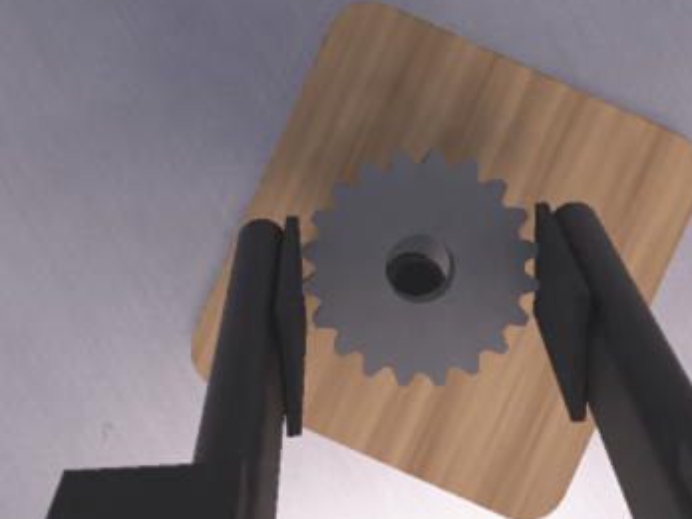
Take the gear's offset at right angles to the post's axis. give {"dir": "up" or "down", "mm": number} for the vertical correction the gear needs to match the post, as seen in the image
{"dir": "down", "mm": 4.0}

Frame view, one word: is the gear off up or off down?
up

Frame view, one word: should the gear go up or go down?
down

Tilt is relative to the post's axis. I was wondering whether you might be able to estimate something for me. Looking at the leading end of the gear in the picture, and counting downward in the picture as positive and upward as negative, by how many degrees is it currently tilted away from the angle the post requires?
-3°
